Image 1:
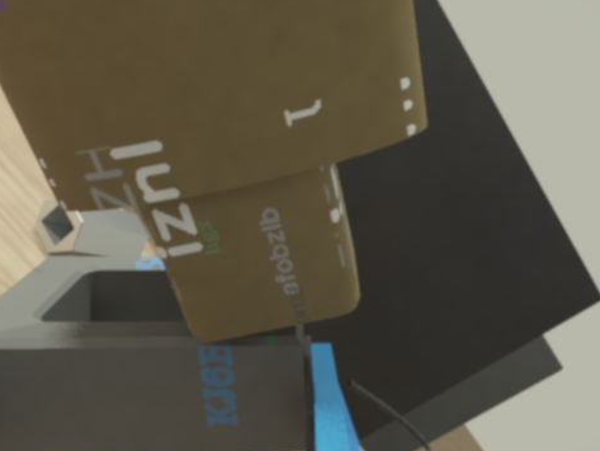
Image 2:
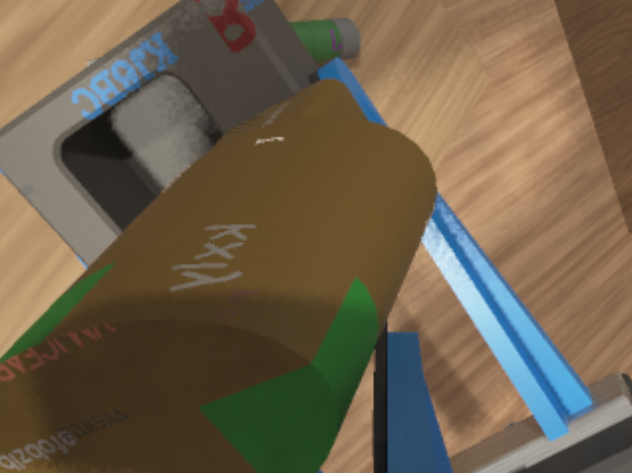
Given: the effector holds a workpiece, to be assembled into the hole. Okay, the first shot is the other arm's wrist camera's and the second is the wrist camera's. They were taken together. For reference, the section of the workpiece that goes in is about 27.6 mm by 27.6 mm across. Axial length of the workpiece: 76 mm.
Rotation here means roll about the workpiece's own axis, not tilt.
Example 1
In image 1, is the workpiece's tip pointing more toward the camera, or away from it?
Away
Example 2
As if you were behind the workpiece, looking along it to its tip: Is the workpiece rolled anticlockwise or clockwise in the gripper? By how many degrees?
31° anticlockwise
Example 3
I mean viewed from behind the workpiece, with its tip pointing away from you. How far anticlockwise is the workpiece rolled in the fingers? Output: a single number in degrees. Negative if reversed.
31
